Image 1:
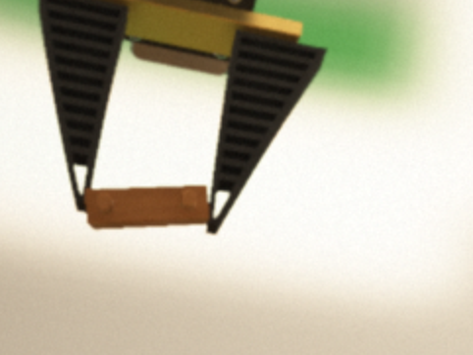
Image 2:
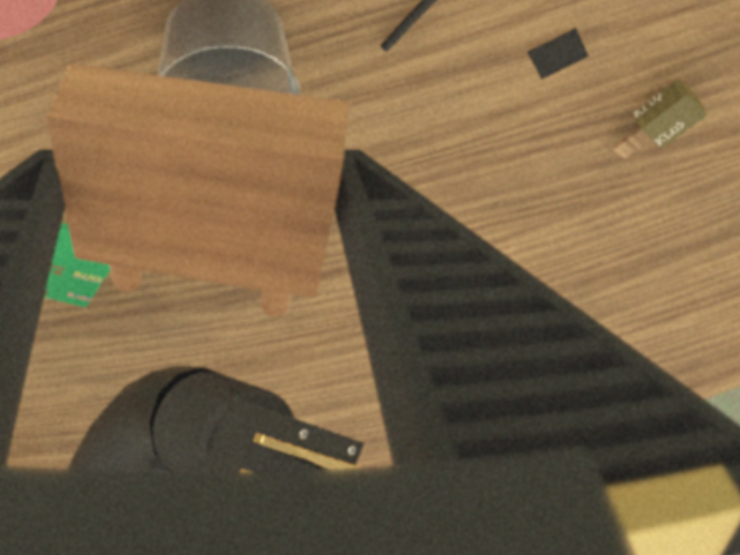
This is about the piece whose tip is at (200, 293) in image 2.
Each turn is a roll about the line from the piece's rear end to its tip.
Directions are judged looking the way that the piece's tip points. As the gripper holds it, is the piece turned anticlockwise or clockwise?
clockwise
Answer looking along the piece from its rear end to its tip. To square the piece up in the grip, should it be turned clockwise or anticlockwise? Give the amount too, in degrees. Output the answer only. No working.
11° anticlockwise
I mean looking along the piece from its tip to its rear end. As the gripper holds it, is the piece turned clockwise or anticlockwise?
anticlockwise
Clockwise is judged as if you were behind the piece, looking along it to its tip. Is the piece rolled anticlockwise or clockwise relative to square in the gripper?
clockwise
